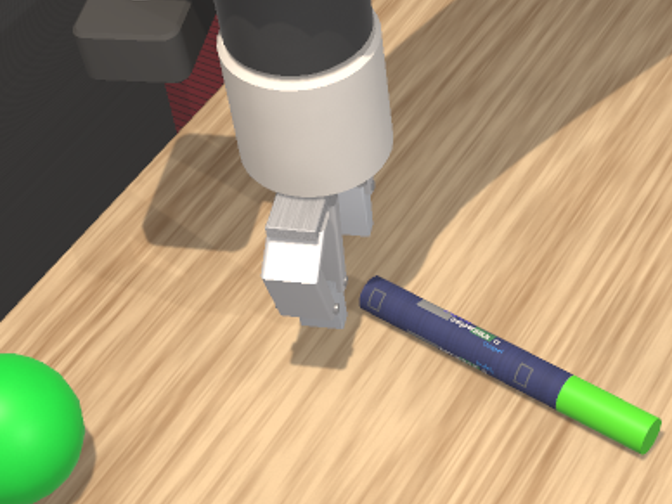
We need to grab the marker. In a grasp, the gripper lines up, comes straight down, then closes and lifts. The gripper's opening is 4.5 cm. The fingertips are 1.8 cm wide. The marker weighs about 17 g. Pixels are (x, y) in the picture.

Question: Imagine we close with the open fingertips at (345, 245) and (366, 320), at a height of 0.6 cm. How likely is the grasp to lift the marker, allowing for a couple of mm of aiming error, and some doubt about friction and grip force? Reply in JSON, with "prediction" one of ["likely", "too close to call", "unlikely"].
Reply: {"prediction": "unlikely"}
